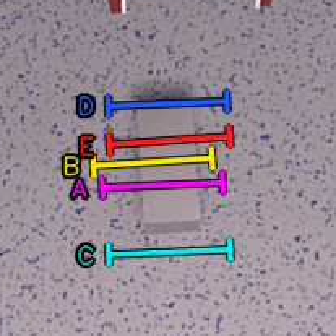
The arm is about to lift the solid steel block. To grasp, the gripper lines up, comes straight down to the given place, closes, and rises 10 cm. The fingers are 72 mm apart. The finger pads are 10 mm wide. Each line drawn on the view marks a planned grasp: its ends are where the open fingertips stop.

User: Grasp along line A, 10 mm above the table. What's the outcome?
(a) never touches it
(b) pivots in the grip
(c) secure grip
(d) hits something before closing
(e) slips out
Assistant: c
